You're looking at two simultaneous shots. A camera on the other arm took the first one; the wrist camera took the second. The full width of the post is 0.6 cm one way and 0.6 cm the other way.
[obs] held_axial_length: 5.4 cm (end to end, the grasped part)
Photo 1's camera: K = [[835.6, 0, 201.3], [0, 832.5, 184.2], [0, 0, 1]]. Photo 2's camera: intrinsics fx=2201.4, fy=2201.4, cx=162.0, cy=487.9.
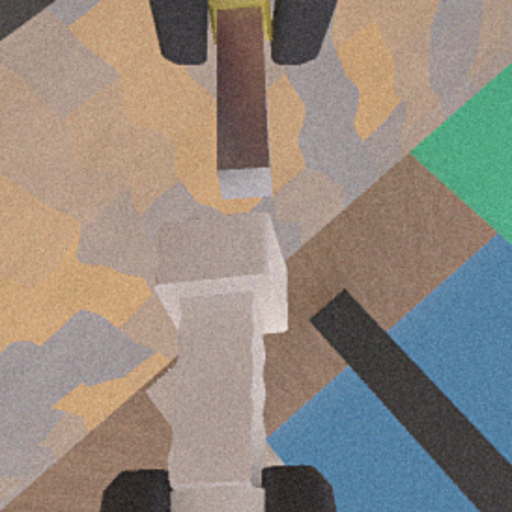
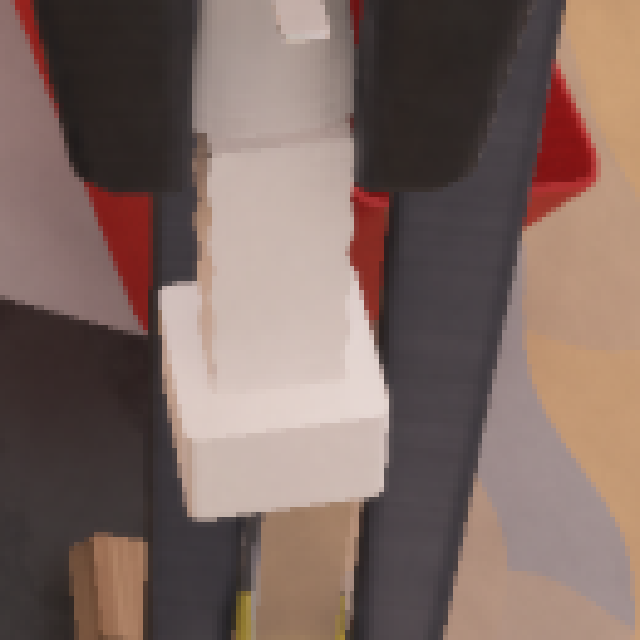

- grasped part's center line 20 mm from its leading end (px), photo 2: [272, 217]
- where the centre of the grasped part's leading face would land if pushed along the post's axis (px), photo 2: [268, 487]
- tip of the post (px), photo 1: [245, 183]
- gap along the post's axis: 6.5 mm
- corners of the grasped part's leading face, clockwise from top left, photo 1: [158, 221], [267, 207], [287, 269], [187, 279]

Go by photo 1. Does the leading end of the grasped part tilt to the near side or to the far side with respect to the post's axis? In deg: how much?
far side, 4 degrees

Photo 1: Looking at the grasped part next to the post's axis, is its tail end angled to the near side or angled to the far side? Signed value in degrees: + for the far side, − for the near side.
-4

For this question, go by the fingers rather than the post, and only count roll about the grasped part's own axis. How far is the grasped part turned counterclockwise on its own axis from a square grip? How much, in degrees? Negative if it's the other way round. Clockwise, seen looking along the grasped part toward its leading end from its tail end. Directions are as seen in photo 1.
8
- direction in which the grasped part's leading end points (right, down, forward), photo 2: [0.04, 0.59, 0.80]
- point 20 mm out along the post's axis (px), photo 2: [323, 266]

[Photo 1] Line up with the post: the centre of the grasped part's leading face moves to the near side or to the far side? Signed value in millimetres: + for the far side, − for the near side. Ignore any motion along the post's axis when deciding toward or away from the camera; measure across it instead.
-3.2
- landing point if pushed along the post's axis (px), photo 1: [224, 199]

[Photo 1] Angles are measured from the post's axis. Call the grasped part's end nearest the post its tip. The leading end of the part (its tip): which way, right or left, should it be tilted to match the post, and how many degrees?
Left, 2°
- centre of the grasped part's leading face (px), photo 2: [271, 433]
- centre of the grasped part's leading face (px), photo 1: [225, 246]
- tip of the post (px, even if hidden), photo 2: [307, 449]

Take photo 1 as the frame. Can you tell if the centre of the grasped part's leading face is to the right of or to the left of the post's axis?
left

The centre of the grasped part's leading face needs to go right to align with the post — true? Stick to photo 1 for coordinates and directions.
yes
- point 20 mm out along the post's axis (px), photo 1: [249, 342]

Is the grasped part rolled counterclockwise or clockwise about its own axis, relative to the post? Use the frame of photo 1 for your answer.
counterclockwise

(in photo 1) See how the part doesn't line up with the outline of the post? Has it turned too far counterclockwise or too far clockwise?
counterclockwise
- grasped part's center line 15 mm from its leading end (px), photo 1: [221, 364]
